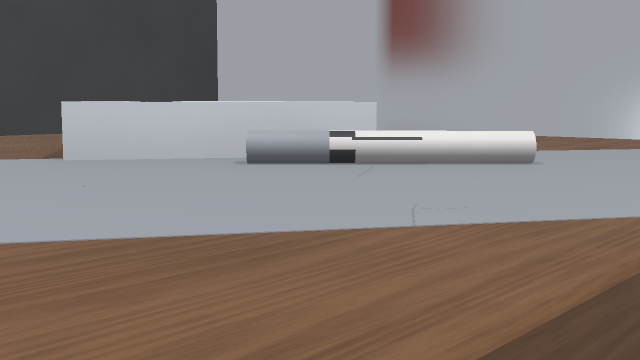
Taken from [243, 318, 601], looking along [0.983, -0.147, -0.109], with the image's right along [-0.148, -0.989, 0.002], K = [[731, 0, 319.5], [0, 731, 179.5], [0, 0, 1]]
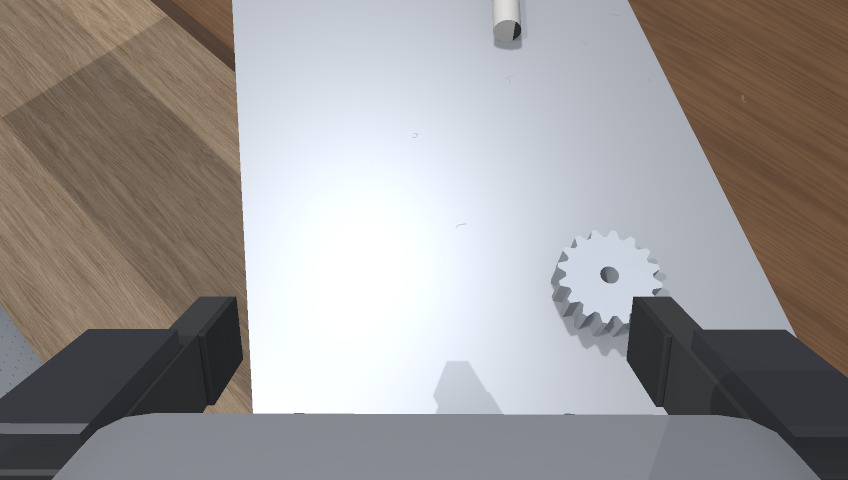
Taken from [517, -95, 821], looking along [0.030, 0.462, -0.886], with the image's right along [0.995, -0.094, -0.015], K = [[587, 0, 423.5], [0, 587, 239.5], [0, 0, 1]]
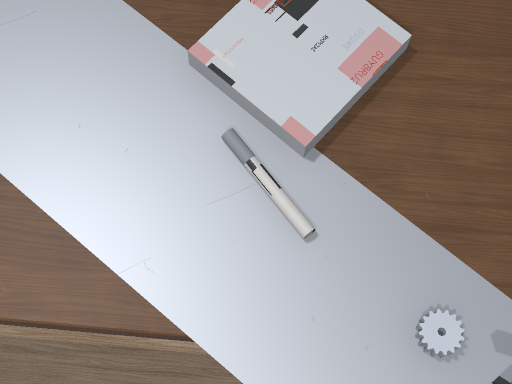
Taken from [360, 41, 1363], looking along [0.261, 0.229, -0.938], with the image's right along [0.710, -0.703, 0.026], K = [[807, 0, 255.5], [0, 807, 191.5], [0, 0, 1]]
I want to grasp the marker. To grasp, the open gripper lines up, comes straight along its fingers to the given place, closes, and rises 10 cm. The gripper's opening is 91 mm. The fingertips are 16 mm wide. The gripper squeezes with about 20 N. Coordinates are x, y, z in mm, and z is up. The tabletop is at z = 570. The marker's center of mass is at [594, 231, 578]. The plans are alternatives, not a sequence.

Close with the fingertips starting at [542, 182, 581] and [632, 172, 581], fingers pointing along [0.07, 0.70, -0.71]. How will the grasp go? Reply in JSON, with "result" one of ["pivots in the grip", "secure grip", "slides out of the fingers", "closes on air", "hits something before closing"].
{"result": "secure grip"}

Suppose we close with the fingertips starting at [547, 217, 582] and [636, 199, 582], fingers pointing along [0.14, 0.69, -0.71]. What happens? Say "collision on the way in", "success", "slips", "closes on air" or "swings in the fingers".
success
